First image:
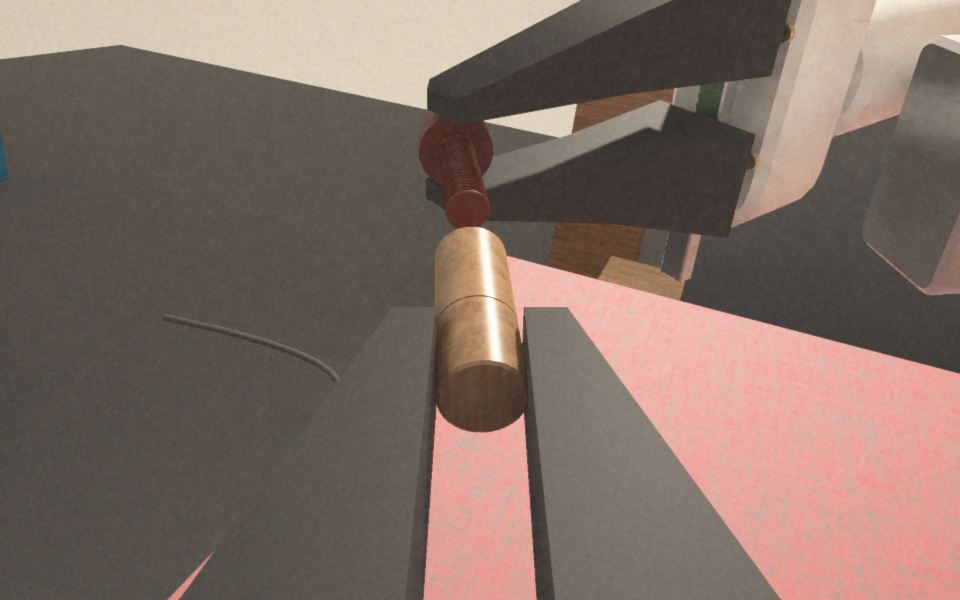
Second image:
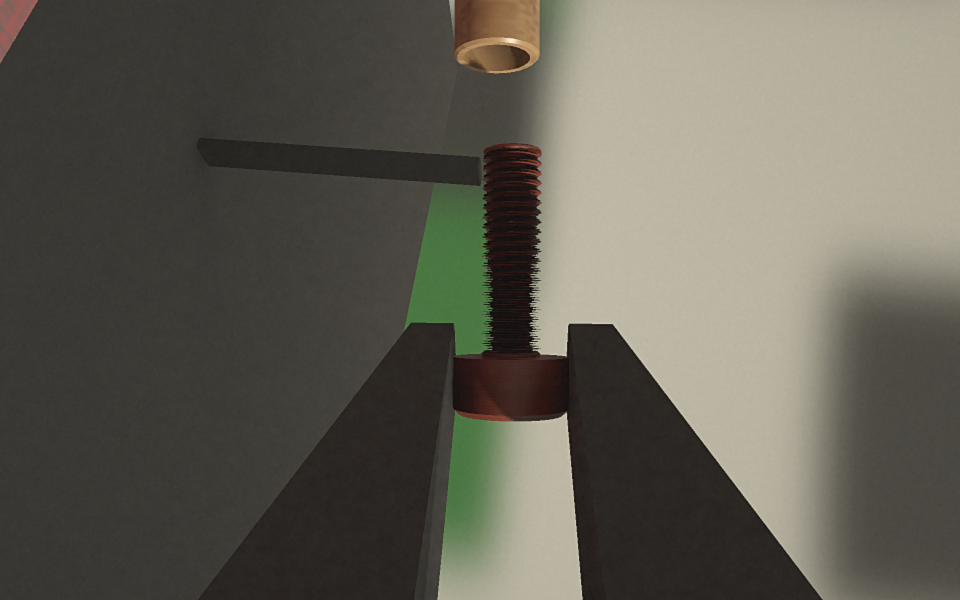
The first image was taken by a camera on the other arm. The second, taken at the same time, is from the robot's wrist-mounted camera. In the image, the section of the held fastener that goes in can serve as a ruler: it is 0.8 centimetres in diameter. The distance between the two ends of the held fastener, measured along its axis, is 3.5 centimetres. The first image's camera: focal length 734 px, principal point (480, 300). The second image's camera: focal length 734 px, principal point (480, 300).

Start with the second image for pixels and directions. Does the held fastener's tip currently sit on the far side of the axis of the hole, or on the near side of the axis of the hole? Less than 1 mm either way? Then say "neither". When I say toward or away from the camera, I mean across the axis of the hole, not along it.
neither
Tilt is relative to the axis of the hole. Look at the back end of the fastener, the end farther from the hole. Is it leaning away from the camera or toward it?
Away
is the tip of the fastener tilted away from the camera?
no
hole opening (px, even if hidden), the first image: (470, 257)
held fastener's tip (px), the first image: (468, 211)
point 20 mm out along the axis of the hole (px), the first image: (465, 203)
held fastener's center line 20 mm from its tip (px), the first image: (459, 166)
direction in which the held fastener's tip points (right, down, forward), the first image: [0.10, 0.54, -0.84]
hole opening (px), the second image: (496, 58)
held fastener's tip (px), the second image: (512, 149)
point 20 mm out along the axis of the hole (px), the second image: (495, 206)
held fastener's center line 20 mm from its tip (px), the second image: (511, 300)
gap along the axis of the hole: 12 mm
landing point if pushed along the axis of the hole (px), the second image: (512, 58)
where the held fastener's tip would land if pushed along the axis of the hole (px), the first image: (471, 245)
